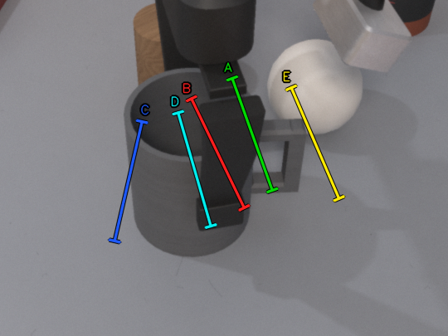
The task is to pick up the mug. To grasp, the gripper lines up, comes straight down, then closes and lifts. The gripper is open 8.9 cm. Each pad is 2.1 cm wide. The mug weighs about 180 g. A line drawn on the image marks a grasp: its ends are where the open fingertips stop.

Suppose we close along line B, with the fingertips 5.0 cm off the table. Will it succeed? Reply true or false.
true
